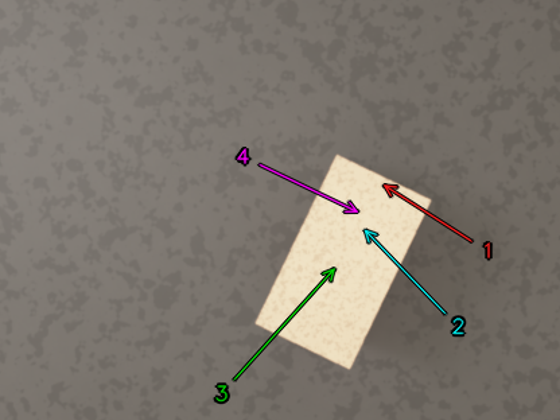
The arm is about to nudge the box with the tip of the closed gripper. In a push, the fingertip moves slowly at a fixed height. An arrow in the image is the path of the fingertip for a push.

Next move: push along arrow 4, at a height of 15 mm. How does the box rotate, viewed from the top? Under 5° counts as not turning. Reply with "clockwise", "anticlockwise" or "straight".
clockwise
